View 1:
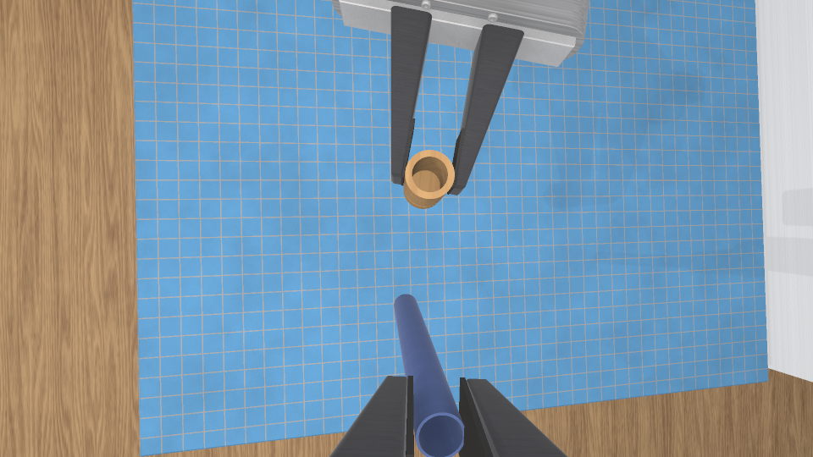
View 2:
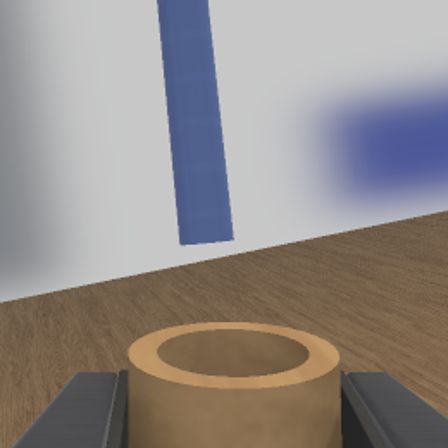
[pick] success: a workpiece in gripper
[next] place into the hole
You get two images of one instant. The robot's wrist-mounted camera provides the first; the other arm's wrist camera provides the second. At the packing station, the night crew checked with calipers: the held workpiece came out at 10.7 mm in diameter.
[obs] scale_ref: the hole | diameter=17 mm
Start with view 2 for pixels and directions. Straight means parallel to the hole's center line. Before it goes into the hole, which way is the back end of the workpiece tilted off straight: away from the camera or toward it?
The back end is tilted 8° away from the camera.
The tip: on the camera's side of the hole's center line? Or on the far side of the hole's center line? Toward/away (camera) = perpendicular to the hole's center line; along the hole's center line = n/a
far side
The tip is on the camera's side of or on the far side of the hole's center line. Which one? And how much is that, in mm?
far side, 61.7 mm
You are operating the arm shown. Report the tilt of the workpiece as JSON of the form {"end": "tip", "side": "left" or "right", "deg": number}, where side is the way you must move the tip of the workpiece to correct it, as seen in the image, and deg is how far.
{"end": "tip", "side": "left", "deg": 5}
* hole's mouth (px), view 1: [429, 174]
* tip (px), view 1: [405, 305]
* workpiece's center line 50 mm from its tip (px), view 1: [418, 354]
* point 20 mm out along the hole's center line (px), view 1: [434, 164]
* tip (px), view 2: [206, 242]
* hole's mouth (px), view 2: [232, 350]
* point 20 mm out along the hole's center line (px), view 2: [230, 170]
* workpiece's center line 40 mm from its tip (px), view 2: [187, 45]
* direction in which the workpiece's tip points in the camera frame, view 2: [0.09, 0.97, -0.21]
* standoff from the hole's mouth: 1.8 mm
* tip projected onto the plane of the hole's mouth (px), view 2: [207, 251]
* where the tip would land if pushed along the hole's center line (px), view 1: [405, 304]
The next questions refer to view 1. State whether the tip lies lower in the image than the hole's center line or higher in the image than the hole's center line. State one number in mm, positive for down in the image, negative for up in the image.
60.8
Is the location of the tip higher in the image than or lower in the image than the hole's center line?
lower
